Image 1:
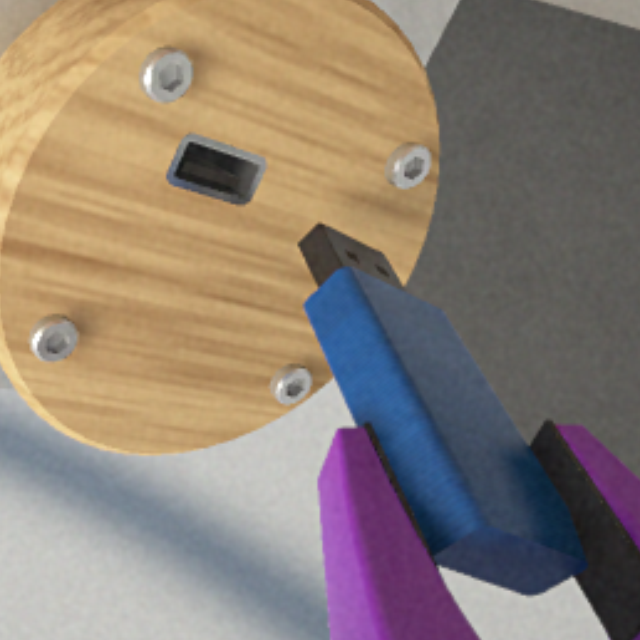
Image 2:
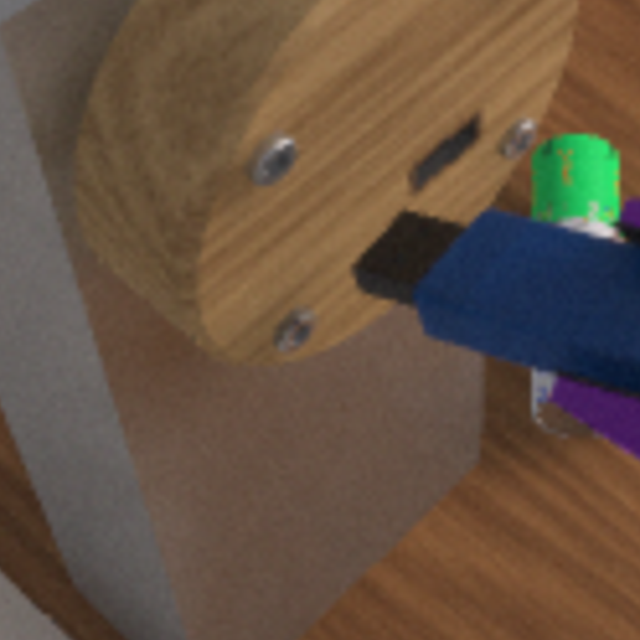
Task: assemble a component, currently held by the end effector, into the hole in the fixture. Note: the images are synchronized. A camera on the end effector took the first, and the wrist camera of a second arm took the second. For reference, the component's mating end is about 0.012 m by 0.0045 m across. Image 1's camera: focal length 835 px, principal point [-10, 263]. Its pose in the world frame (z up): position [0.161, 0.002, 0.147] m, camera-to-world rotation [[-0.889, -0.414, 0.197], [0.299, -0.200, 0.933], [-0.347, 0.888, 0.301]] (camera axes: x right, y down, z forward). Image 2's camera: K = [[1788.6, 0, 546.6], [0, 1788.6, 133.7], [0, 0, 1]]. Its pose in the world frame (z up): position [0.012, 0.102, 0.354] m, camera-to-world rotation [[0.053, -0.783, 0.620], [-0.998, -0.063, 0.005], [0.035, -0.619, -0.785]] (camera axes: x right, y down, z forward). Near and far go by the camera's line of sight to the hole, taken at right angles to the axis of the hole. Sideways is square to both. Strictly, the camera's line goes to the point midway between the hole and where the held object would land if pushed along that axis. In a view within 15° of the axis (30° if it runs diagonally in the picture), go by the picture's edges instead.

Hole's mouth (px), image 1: [217, 170]
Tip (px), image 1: [340, 248]
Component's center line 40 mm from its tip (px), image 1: [473, 495]
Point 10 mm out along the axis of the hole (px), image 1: [262, 196]
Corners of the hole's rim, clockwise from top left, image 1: [188, 140], [261, 164], [244, 199], [172, 176]
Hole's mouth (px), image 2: [446, 152]
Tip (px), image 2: [381, 249]
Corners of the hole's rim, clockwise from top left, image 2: [414, 168], [478, 114], [477, 137], [415, 190]
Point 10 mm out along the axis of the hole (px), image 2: [500, 192]
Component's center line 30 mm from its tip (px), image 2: [577, 304]
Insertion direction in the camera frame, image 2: [-0.75, -0.54, 0.39]
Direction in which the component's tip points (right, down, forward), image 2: [-0.83, -0.18, 0.52]
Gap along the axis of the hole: 6.8 mm
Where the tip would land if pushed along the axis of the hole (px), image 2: [343, 220]
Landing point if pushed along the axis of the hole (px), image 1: [308, 229]
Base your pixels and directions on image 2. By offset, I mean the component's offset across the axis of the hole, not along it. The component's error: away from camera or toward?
Toward the camera.
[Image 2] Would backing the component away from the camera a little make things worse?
No
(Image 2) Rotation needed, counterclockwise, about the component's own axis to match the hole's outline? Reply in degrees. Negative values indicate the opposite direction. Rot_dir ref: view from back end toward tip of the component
4.3
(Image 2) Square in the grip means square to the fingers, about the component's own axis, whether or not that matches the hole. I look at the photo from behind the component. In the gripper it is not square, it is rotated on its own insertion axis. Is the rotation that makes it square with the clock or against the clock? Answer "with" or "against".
against
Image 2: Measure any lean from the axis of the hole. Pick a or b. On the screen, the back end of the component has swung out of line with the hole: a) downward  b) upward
b
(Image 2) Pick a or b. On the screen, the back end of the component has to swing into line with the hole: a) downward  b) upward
a
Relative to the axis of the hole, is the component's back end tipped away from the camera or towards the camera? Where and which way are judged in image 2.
Towards
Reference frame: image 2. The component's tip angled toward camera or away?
away
